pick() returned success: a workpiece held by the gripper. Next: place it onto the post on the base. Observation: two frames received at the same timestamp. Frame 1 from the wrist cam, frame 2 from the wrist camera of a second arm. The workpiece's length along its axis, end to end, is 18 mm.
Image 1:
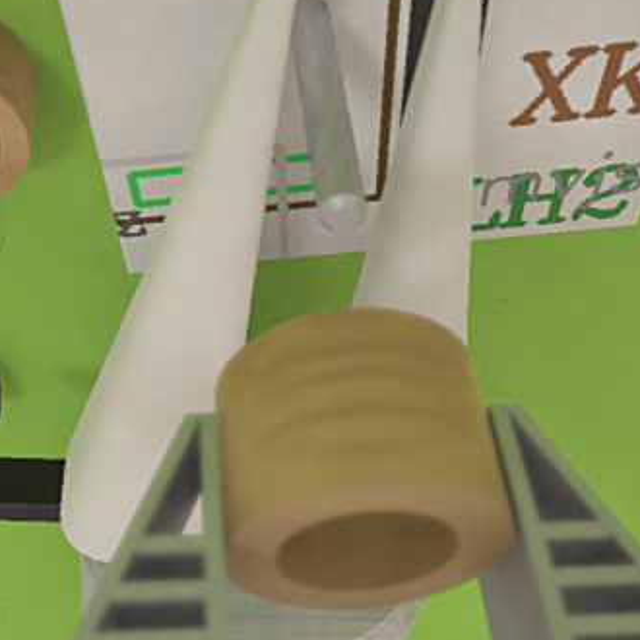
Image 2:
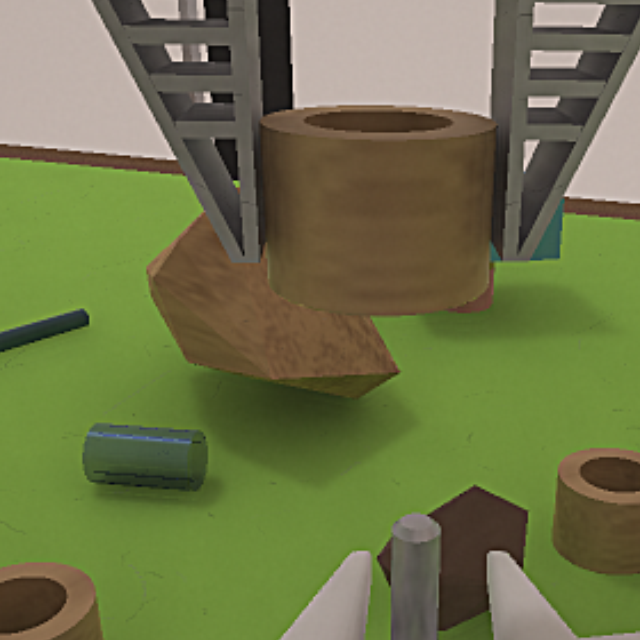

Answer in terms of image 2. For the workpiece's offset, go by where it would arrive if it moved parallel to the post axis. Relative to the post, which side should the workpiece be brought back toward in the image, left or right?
Right

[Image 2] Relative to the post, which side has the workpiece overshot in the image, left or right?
Left

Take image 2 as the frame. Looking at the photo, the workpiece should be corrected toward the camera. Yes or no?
Yes

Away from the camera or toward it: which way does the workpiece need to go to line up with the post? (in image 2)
toward

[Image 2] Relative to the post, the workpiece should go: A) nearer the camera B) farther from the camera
A
